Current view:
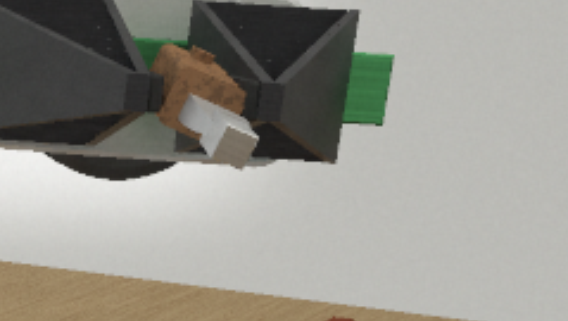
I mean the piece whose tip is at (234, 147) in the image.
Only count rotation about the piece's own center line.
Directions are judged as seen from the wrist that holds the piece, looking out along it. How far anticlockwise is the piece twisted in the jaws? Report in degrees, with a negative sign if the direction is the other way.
19
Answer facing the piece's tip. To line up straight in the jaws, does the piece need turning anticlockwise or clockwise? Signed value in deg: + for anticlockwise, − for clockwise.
19
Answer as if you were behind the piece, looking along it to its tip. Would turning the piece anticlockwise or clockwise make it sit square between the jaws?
Clockwise
